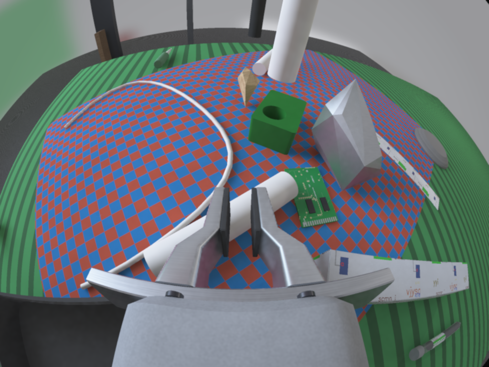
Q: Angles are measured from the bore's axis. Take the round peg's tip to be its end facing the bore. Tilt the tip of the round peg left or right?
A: Right
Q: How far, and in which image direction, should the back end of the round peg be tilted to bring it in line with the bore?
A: 1.9° to the left
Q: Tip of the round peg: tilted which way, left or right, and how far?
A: 1.9° to the left
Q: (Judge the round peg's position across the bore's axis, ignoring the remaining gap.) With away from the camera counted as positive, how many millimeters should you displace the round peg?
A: 5.7 mm
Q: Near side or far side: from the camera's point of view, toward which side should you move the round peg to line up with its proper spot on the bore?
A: Far side
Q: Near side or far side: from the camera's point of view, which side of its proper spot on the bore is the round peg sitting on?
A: Near side
